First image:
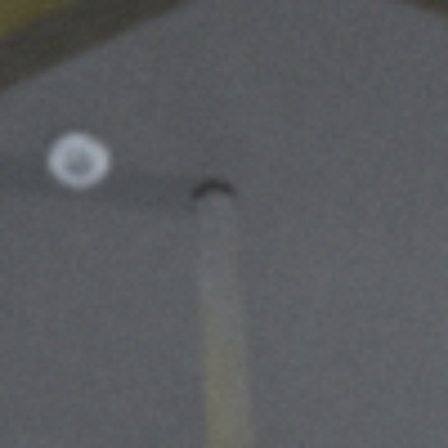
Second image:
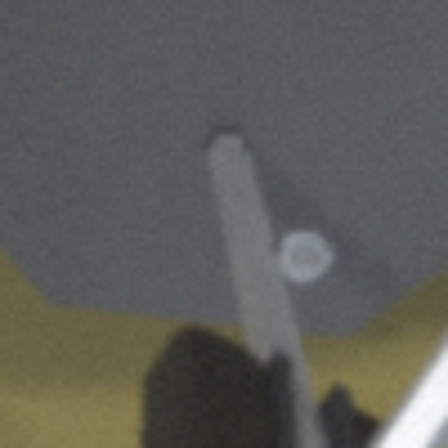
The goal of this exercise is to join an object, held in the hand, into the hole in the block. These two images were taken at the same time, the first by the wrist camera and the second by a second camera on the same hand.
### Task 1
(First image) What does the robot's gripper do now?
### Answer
It's lined up and straight, so push it straight in.
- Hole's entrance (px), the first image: [214, 200]
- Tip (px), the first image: [214, 207]
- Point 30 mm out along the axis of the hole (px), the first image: [229, 420]
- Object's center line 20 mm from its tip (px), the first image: [224, 348]
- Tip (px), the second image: [227, 152]
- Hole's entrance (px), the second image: [226, 147]
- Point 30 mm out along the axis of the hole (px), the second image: [261, 290]
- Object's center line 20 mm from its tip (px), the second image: [249, 243]
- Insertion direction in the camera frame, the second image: [-0.11, -0.42, 0.90]
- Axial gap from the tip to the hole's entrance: 1.1 mm
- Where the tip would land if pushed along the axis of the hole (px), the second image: [226, 147]
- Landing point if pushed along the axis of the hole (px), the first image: [214, 200]
